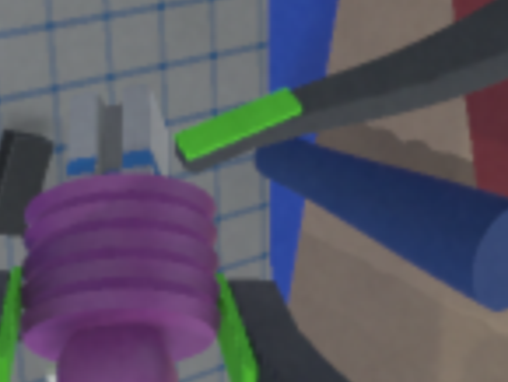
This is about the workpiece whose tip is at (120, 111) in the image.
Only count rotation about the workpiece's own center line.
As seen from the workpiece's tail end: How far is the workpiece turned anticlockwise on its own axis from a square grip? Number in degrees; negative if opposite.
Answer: 17.6
